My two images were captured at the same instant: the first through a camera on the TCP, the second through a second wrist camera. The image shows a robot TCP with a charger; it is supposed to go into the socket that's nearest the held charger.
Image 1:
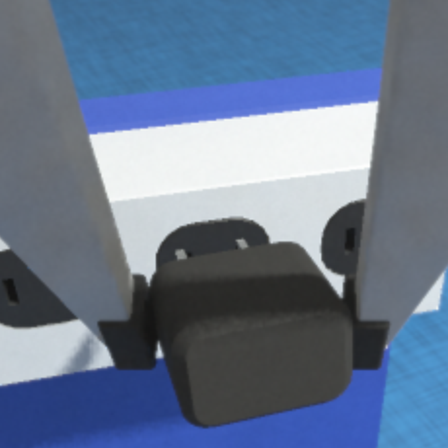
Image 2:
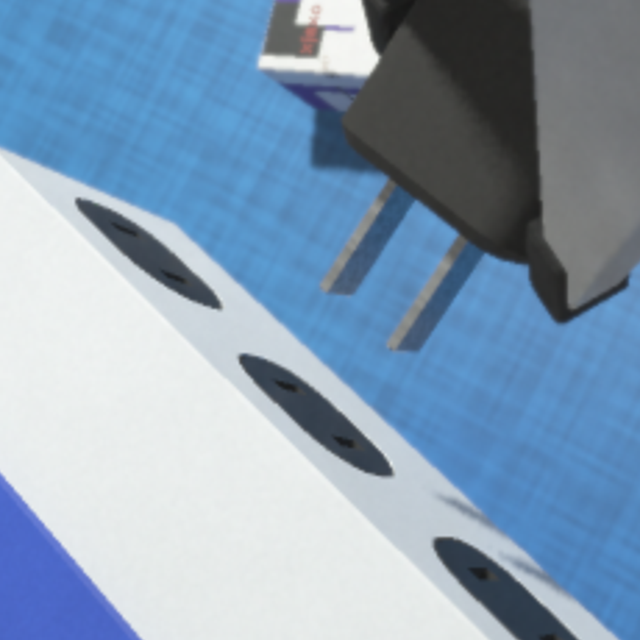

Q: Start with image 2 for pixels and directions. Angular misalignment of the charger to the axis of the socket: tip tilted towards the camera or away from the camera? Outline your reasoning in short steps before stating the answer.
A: If it were straight, the charger would be seen about 82° from end-on
It's seen about 74° from end-on
Its rear end leans 82 - 74 = 8° towards the camera, so its tip points away from the camera
So: Away
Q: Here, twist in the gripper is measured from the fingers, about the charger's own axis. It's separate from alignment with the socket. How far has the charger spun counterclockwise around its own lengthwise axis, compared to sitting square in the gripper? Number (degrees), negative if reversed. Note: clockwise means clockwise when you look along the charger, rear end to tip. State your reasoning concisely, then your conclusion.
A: Across its tip, its midline runs from (331, 289) to (405, 353)
Square in the fingers, that would run from (333, 289) to (403, 353)
So it's rolled about 3° counterclockwise
So: 3
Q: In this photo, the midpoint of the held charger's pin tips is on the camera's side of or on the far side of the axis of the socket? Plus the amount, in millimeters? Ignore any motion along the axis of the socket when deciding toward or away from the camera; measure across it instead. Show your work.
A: Image 2: tip at (367, 321), socket at (318, 414)
Image 1: tip at (211, 258), socket at (214, 261)
Let g be the gap along the axis, d the offset away from image 2's camera, and s the offset to the right in image 2
s ≈ -2.6 mm
In image 2 it looks 13.3 mm out along the axis: 0.97 g + 0.23 d = 13.3
In image 1 it looks -0.9 mm out along the axis: 0.58 g + 0.79 d + 0.18 s = -0.9
Solving: g = 16.8 mm, d = -12.9 mm
So: 12.9 mm to the camera's side
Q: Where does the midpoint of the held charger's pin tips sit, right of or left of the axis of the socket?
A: Left
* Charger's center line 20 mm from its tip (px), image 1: (233, 301)
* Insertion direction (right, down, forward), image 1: [-0.28, -0.69, 0.66]
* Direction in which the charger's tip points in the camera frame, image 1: [-0.29, -0.57, 0.77]
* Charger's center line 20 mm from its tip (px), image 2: (451, 194)
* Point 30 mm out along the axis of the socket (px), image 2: (449, 248)
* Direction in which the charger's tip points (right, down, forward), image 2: [-0.56, 0.81, 0.16]
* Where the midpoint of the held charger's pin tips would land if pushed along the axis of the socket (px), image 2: (288, 421)
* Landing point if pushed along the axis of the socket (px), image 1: (195, 216)
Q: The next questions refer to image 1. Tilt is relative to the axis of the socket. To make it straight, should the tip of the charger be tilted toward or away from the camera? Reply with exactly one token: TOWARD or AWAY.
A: TOWARD
